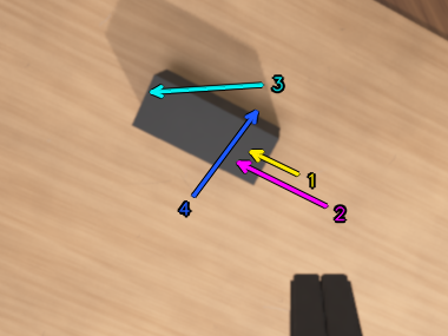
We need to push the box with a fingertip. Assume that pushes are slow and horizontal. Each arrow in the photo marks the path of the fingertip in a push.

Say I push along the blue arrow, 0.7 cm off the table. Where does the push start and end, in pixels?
From (193, 195) to (256, 112)

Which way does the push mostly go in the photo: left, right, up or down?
up

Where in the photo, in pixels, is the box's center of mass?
(209, 126)

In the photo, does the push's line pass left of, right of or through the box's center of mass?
Right of it

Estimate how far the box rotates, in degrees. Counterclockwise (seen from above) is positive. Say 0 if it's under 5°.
55
